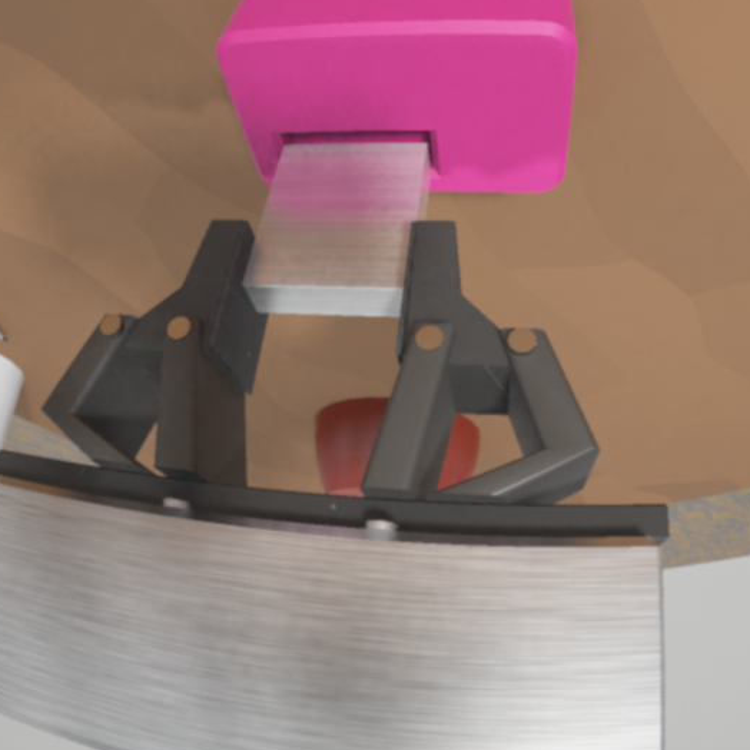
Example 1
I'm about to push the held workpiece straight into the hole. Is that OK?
Yes. It's lined up and straight, so slide it straight in.
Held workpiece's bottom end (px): (357, 158)
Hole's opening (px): (356, 155)
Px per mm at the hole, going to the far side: 3.0
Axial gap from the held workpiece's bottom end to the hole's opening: 1.1 mm
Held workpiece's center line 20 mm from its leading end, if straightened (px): (343, 225)
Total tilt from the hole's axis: 0 degrees
